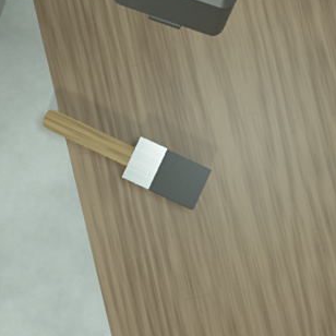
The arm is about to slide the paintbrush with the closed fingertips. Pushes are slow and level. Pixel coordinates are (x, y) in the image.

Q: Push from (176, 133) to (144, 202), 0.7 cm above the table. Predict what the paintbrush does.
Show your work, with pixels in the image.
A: In the image, it goes mostly down.
The center of mass is at (135, 159).
The push's line passes right of the center of mass.
Pushing down, right of the center of mass, turns it clockwise.
Answer: It slides, and turns clockwise by about 35° (seen from above).
